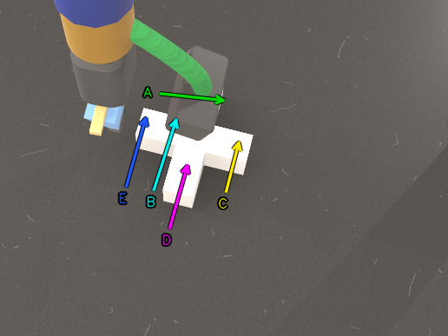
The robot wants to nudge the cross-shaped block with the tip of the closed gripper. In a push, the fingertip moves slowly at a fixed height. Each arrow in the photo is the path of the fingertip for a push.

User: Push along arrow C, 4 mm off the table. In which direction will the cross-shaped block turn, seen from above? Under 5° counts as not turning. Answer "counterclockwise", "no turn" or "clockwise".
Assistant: counterclockwise

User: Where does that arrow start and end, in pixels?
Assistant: From (226, 191) to (238, 142)
